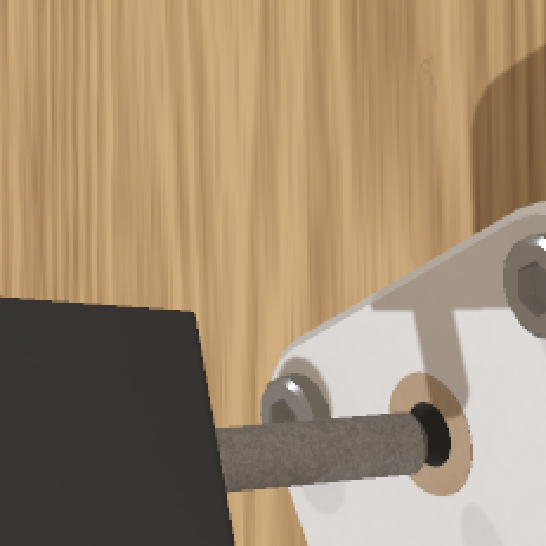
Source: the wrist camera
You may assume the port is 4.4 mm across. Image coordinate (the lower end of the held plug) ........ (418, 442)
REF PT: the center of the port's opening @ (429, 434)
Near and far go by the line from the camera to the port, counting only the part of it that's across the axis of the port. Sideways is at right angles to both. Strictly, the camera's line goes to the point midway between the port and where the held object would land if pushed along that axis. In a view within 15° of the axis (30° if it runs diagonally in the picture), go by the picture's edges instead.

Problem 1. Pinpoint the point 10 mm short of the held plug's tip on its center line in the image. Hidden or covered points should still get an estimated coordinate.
(281, 454)
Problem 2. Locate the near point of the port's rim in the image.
(449, 428)
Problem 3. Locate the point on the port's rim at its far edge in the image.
(409, 439)
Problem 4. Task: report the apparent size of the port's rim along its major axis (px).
67 px
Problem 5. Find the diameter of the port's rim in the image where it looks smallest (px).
41 px
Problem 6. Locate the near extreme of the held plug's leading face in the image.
(427, 439)
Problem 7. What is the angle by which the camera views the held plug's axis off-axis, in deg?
63 degrees
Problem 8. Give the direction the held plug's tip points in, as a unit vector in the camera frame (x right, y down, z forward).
[0.95, 0.01, 0.30]
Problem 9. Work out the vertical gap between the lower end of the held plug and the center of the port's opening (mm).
3 mm
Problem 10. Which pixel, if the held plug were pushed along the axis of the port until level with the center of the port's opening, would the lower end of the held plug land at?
(450, 433)
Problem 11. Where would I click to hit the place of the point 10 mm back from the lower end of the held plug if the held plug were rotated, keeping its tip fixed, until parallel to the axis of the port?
(302, 472)
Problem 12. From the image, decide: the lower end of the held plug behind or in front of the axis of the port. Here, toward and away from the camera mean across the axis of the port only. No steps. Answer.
In front
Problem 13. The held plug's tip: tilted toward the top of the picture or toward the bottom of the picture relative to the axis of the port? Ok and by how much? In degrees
Down, 8 degrees
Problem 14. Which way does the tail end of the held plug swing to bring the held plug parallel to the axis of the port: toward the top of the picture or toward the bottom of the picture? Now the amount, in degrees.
Down, 8 degrees
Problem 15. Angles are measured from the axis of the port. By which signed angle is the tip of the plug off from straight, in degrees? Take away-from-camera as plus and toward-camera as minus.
-13°
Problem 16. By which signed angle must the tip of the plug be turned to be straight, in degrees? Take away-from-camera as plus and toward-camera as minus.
+13°
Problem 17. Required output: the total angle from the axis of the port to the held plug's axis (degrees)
15 degrees
